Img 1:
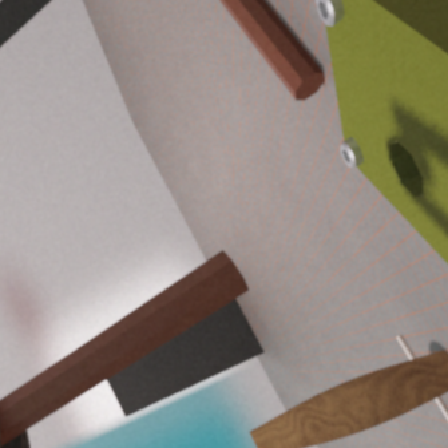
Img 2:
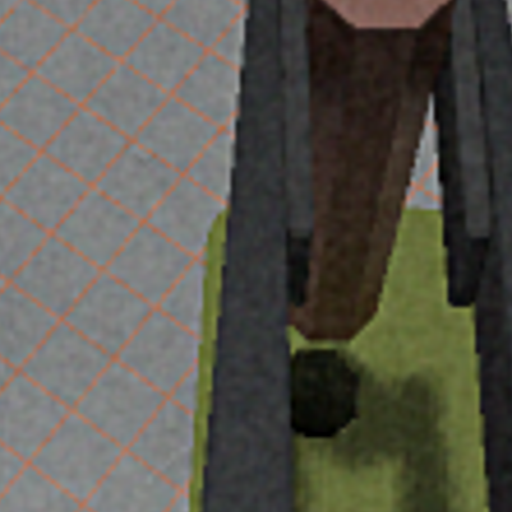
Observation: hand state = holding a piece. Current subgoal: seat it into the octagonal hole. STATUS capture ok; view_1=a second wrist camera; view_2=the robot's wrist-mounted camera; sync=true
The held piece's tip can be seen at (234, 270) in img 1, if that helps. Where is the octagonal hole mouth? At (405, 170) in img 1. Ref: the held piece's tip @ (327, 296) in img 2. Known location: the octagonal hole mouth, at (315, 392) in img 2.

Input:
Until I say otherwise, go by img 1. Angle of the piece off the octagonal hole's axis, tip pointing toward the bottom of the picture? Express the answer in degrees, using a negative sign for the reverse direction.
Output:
-5
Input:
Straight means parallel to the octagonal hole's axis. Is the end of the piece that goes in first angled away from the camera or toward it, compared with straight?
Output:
away
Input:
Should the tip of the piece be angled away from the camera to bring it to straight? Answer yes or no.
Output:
no
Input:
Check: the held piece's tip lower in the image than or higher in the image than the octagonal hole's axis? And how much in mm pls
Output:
1.0 mm lower
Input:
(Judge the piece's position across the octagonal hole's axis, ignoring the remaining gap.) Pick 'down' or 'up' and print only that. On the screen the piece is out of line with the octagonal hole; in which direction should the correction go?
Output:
up
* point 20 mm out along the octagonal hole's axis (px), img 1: (285, 237)
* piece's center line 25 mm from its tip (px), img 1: (125, 341)
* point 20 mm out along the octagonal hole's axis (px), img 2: (325, 326)
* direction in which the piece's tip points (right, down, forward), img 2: [0.02, 0.36, 0.93]
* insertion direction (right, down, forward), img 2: [0.01, 0.46, 0.89]
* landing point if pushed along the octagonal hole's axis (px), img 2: (311, 400)
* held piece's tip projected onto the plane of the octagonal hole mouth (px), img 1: (408, 175)
